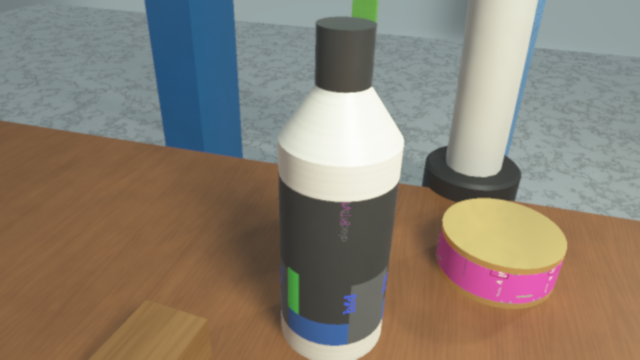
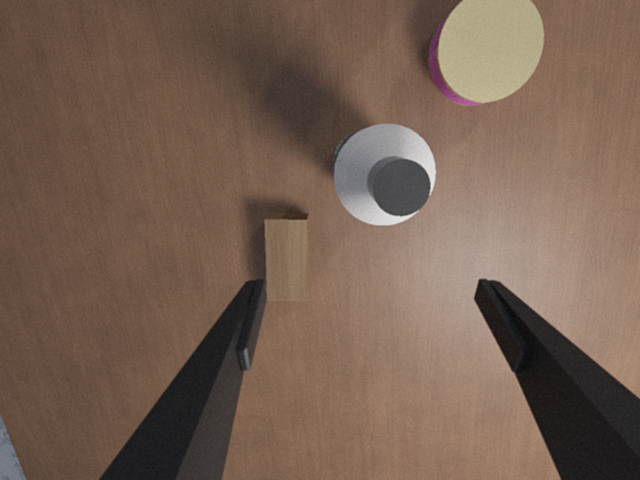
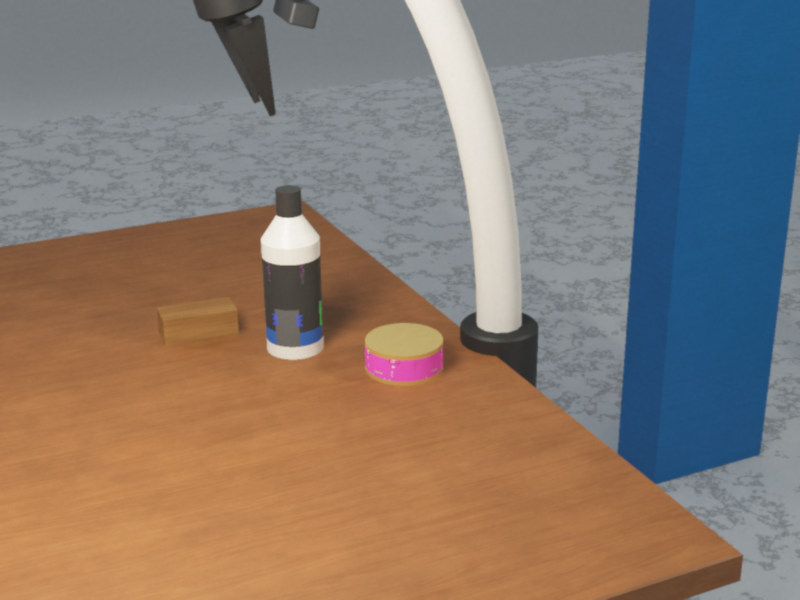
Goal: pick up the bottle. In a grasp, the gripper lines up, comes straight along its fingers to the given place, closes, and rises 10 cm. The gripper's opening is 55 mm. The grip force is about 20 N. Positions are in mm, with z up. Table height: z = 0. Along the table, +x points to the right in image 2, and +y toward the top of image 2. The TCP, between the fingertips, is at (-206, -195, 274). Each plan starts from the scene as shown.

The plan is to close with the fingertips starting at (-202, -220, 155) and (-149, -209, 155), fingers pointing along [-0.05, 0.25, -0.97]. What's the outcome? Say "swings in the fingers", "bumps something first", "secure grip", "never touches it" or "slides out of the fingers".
never touches it

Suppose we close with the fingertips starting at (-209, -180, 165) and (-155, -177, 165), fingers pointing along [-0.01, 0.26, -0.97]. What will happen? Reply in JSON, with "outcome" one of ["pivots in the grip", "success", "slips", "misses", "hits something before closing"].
{"outcome": "success"}

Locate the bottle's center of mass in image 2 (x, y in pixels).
(374, 169)

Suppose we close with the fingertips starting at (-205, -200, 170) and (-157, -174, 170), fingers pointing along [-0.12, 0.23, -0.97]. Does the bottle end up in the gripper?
Yes.

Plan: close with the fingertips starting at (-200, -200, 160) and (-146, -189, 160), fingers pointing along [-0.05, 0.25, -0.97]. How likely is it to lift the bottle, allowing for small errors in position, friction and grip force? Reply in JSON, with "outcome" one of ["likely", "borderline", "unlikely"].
{"outcome": "unlikely"}

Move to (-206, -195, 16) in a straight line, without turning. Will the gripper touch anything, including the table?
Yes

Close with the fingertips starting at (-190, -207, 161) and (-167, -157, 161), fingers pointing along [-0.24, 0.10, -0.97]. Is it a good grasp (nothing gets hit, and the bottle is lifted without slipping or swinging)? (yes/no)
yes

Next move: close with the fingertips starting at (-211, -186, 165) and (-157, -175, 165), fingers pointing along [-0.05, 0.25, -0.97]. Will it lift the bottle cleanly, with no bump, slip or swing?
Yes.

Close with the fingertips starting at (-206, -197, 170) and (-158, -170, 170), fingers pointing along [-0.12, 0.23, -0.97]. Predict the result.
It's held firmly, and lifts cleanly.
